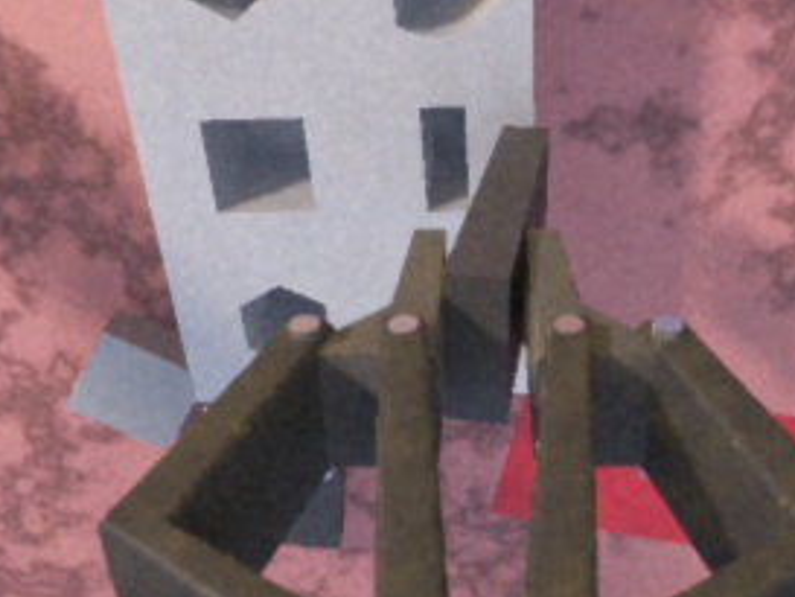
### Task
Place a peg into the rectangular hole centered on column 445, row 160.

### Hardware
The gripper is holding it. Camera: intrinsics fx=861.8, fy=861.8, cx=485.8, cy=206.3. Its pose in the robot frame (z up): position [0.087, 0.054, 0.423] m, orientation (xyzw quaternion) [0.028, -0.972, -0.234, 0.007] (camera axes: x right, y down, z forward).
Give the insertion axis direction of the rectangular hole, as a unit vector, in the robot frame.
[0.00, 0.00, -1.00]

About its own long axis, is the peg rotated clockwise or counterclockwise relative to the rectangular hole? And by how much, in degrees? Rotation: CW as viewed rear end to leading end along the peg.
Clockwise, 2.0 deg

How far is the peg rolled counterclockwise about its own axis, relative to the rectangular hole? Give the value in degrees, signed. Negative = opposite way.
-2.0

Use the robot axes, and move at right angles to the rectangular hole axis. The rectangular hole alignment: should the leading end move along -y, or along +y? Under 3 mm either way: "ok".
ok

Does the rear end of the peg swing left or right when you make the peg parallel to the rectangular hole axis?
Right

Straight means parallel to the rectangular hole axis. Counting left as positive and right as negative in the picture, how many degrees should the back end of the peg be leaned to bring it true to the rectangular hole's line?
-8.8°

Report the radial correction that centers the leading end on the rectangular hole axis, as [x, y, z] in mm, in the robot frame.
[20.4, -1.1, 0.0]

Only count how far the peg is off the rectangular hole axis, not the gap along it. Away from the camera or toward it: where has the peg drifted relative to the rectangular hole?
Away from it

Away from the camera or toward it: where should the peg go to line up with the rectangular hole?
Toward it

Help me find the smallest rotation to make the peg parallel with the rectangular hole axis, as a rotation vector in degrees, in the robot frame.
[-2, -9, 0]

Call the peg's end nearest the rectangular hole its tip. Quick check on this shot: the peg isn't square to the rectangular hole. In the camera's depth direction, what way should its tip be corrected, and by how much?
Toward the camera, 2.8°

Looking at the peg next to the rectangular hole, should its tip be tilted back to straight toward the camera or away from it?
Its tip should be tilted back toward the camera.

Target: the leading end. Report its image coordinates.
(525, 182)

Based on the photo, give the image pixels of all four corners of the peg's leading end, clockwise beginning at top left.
(503, 125), (549, 127), (545, 236), (501, 233)

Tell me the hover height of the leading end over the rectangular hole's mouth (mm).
8.2 mm

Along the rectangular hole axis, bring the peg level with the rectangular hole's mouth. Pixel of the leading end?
(523, 168)

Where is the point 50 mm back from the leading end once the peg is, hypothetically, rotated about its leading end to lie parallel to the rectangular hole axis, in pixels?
(535, 289)
